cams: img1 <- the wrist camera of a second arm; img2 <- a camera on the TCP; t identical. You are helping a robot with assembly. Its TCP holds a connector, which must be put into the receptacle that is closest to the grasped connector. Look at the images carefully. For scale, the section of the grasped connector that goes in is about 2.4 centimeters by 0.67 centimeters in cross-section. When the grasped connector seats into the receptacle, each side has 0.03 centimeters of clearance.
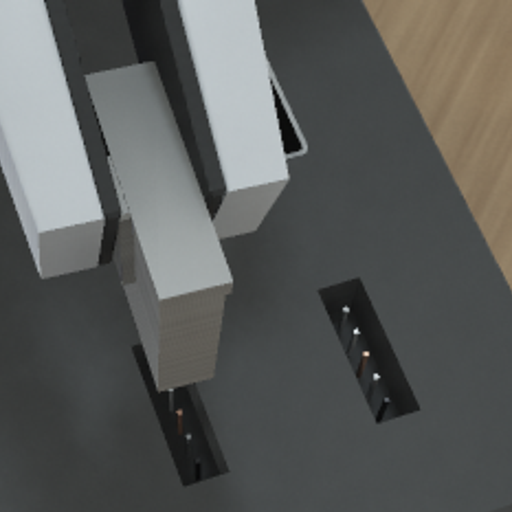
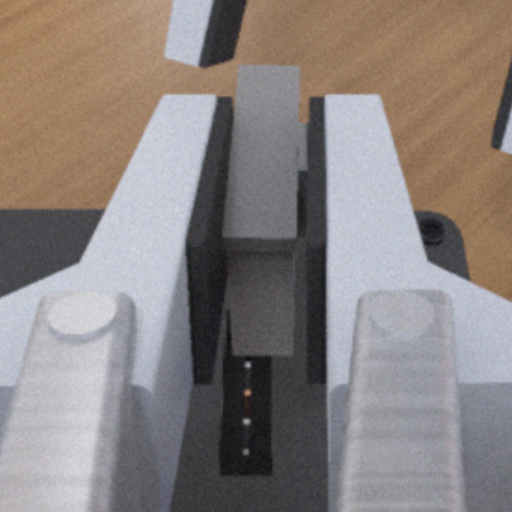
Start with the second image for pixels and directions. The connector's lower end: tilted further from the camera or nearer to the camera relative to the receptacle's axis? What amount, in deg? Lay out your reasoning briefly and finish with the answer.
Lower end at (267, 267)
20 mm back along its center line: (265, 152)
If it were straight, that would be at (270, 159)
The difference has a component of 7.5 px further from the camera
At about 7.1 px/mm, that's 7.5 / 7.1 = 1.1 mm
Its back end leans asin(1.1 / 20) = 3° that way, so its lower end points nearer to the camera
So: 3 degrees nearer
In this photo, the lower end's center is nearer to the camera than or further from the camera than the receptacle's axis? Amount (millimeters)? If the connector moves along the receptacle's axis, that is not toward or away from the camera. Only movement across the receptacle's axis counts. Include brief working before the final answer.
The second image: lower end at (267, 267), receptacle at (247, 387)
The first image: lower end at (155, 296), receptacle at (179, 408)
Let g be the gap along the axis, d the offset away from the second image's camera, and s the offset to the right in the second image
s ≈ 2.2 mm
In the second image it looks 13.4 mm out along the axis: 0.47 g + 0.88 d - 0.01 s = 13.4
In the first image it looks 13.1 mm out along the axis: 0.45 g - 0.86 d - 0.25 s = 13.1
Solving: g = 29.4 mm, d = -0.5 mm
So: 0.5 mm nearer
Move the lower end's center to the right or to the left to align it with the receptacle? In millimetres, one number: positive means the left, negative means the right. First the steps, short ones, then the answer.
Lower end at (267, 267), receptacle at (247, 387)
Gap along the axis ≈ 29.6 mm
Pushed straight in, it lands at (263, 389)
Its miss has a component of 15.6 px to the right
Scale that way ≈ 7.1 px/mm
Offset = 15.6 / 7.1 = 2.2 mm
So: 2.2
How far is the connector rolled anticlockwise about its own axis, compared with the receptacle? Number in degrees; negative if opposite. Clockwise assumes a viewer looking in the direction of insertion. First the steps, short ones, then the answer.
Across its lower end, its midline runs from (239, 267) to (294, 267)
Matched to the receptacle, that would run from (239, 268) to (294, 267)
So it's rolled about 2° clockwise
So: -2
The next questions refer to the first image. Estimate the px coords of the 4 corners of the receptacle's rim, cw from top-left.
(130, 346), (175, 332), (229, 472), (183, 487)
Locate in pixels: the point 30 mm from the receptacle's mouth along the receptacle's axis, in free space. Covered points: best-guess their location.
(174, 292)
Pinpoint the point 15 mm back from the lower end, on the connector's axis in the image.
(156, 217)
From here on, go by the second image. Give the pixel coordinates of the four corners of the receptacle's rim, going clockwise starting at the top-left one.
(225, 309), (273, 309), (273, 475), (217, 476)
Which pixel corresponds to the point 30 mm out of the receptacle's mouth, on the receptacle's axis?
(249, 262)
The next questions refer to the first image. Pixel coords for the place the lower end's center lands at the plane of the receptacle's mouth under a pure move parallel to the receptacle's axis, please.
(164, 409)
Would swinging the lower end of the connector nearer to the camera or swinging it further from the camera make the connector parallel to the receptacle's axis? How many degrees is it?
2 degrees nearer
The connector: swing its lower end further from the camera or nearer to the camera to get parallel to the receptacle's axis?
Nearer
